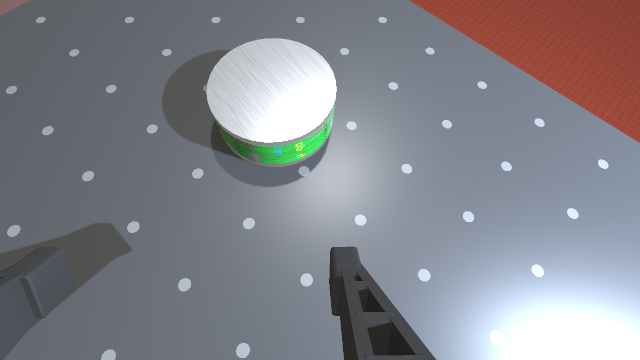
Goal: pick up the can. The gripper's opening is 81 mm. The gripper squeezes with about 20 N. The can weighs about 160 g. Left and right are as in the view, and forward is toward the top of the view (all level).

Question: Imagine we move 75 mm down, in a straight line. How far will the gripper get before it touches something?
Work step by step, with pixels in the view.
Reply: Path of the gripper's tip: (202, 266) to (245, 286)
Height above the table: 99 mm to 24 mm
Nothing is in the way.
Answer: All the way

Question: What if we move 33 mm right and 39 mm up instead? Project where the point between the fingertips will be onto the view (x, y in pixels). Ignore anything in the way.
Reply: (305, 240)

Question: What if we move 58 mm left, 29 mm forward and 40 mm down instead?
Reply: (112, 213)
